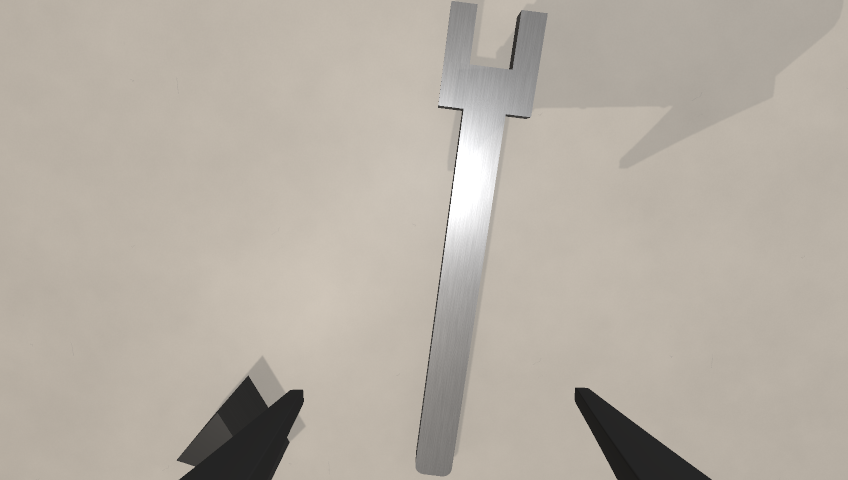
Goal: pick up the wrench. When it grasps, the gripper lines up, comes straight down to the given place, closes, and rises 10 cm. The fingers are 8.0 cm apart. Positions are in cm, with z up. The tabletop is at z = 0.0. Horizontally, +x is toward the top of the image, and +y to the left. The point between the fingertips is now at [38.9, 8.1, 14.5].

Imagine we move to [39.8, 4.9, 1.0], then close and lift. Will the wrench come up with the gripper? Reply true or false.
true

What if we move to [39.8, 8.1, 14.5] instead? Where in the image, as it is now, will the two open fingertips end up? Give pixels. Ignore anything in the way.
[302, 366] and [576, 364]

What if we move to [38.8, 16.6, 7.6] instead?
[154, 316] and [334, 314]

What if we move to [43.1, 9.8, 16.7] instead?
[199, 279] and [544, 276]

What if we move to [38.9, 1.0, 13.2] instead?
[536, 376] and [788, 375]

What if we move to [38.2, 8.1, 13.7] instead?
[310, 405] and [566, 403]

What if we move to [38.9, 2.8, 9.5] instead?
[469, 333] and [672, 331]

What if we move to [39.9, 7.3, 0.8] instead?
[380, 258] and [518, 256]

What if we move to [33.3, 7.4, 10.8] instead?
[353, 477] and [556, 476]
